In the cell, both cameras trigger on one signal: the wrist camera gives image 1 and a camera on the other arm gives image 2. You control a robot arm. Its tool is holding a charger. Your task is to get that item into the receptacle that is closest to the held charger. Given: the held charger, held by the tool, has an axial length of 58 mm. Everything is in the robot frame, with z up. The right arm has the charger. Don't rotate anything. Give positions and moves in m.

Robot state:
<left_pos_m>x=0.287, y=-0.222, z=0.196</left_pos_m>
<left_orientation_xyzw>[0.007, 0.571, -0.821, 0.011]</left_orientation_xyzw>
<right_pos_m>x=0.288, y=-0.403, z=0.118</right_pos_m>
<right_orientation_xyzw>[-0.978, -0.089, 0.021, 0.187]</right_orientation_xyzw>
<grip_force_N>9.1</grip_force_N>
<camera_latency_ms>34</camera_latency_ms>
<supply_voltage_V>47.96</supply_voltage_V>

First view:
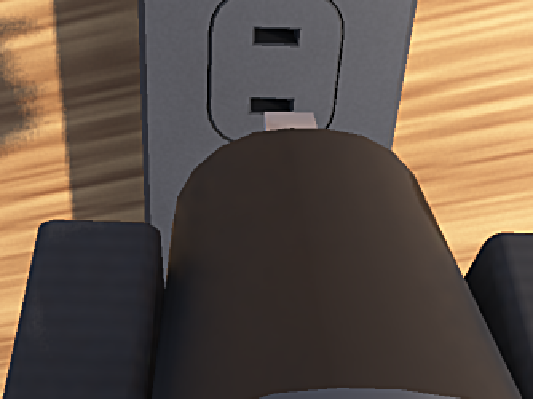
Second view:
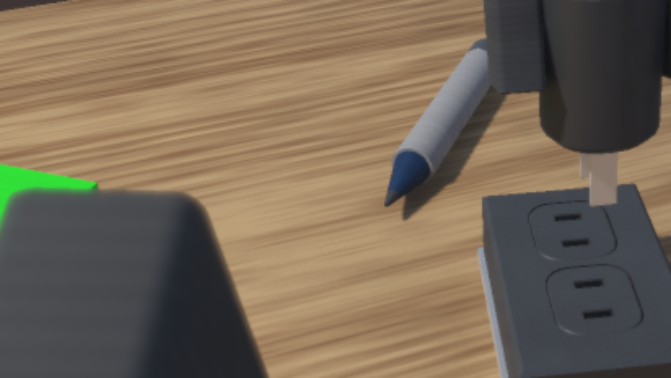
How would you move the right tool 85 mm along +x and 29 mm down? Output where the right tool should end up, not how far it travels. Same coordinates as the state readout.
x=0.373, y=-0.403, z=0.089
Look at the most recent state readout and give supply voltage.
47.96 V
